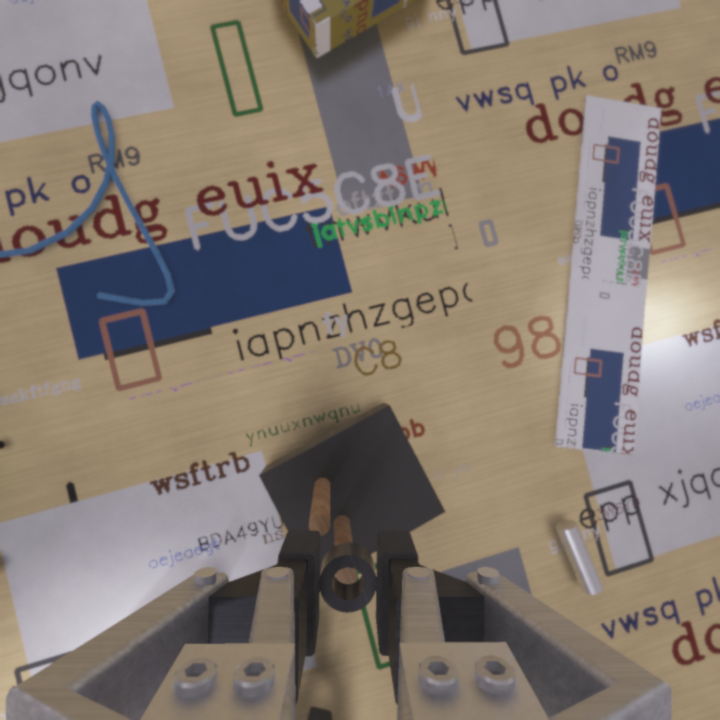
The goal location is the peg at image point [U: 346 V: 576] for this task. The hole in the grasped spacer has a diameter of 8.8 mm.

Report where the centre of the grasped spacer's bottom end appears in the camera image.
[348, 568]
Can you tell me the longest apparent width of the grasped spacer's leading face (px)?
54 px
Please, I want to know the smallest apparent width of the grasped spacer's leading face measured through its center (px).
53 px
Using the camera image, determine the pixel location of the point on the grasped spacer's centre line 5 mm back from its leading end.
[348, 577]
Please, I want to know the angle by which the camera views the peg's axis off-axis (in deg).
24°
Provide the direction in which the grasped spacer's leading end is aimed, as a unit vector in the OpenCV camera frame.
[-0.03, 0.01, 1.00]
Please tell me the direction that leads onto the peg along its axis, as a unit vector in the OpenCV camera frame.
[-0.08, 0.05, 1.00]
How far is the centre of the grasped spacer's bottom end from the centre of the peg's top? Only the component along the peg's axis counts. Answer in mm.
11.8 mm
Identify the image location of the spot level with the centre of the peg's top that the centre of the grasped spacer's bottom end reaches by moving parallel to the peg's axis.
[346, 552]
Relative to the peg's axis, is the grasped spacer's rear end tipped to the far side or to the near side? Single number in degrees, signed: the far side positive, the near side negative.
2
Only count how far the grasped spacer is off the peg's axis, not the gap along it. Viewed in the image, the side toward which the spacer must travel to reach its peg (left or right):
Left
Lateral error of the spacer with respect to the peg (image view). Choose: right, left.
Right
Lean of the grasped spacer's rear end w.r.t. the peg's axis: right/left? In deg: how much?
left, 3°
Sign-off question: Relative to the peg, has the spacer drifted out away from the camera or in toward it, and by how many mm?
In toward the camera, 7.5 mm
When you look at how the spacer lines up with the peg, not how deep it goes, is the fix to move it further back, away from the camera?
Yes
